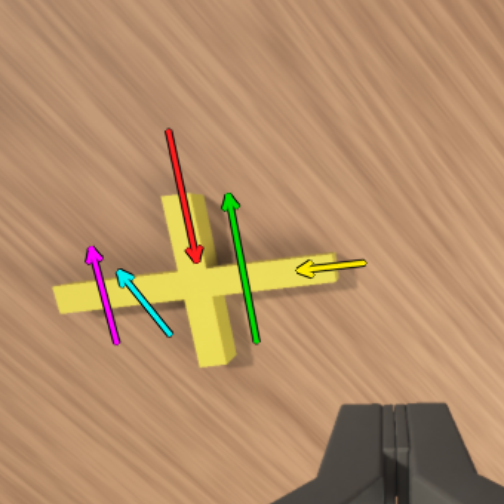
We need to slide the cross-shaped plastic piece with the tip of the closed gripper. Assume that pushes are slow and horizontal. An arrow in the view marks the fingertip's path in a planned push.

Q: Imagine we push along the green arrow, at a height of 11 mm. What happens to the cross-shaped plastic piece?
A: It slides, and turns counterclockwise by about 40° (seen from above).
